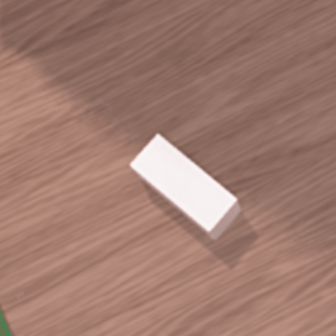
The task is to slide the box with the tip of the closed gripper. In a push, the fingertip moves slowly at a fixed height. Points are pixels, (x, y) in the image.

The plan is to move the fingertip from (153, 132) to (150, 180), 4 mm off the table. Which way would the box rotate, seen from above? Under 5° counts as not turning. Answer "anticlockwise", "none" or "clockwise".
anticlockwise

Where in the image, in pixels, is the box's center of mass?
(187, 188)

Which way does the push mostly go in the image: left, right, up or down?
down
